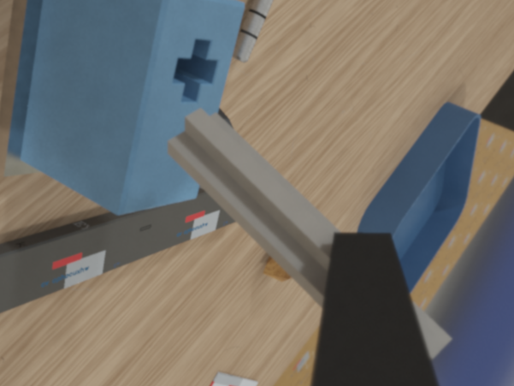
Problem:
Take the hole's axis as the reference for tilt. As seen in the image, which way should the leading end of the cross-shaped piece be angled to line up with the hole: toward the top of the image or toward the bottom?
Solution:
bottom

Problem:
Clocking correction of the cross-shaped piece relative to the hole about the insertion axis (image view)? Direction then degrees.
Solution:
CW 33 deg

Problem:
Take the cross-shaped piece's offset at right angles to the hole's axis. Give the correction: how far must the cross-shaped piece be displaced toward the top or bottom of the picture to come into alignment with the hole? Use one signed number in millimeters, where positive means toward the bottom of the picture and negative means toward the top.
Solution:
-13 mm

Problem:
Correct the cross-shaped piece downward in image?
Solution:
No

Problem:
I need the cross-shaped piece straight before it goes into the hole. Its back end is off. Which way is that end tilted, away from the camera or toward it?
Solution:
Away from the camera.

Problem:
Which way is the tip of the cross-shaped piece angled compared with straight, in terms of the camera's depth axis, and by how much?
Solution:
Toward the camera, 5°

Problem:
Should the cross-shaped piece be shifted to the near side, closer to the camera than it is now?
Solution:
No
